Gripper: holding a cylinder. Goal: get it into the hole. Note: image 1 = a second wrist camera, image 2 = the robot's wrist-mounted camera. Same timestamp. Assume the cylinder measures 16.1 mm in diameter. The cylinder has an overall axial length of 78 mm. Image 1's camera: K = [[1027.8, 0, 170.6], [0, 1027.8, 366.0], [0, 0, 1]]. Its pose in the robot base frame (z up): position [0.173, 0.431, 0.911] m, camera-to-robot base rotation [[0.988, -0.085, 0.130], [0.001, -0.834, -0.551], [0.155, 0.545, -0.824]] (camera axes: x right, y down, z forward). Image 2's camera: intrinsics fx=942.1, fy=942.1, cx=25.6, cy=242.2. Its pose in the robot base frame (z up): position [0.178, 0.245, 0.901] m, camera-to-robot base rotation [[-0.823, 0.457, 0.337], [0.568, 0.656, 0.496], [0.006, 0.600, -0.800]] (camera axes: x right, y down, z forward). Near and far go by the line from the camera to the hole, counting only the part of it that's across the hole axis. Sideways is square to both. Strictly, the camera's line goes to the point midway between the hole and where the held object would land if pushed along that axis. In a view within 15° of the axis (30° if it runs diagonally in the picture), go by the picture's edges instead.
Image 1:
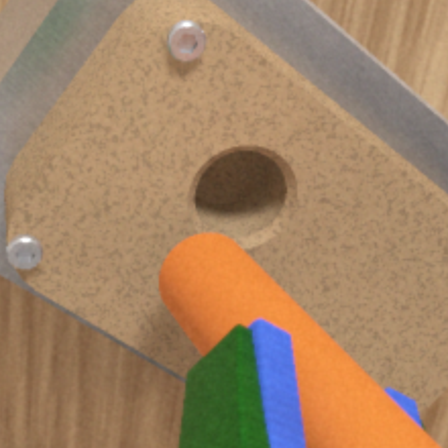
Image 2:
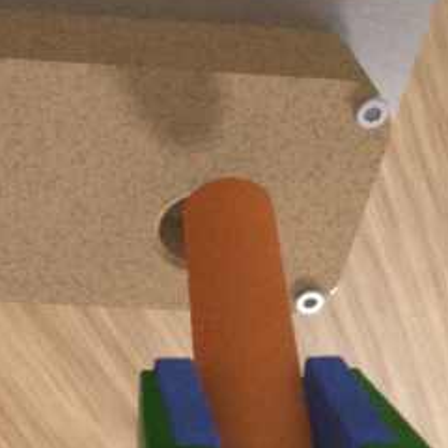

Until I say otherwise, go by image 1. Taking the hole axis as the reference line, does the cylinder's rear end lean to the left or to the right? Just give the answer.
right
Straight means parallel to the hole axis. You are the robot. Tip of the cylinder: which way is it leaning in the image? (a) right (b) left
b
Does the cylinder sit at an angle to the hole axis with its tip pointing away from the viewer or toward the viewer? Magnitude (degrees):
away, 1°
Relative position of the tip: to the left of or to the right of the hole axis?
left
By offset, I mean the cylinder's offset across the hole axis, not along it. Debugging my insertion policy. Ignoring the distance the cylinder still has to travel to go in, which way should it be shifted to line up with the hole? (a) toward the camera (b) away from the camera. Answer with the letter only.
a
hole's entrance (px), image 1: x=242, y=198
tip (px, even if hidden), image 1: x=199, y=273
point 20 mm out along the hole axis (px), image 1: x=269, y=250
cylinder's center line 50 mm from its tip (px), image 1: x=323, y=417
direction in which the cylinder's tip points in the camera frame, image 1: [-0.30, -0.46, 0.84]
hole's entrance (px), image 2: x=201, y=232
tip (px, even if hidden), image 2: x=227, y=202
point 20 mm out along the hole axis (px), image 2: x=218, y=297
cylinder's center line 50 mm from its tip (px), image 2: x=254, y=435
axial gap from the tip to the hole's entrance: 8 mm
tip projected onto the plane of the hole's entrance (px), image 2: x=219, y=177
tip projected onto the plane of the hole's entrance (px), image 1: x=191, y=250
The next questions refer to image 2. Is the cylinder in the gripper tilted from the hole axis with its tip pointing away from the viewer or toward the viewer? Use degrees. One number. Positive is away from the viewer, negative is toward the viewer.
-7
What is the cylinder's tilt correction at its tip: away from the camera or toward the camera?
The tip needs 7° away from the camera.
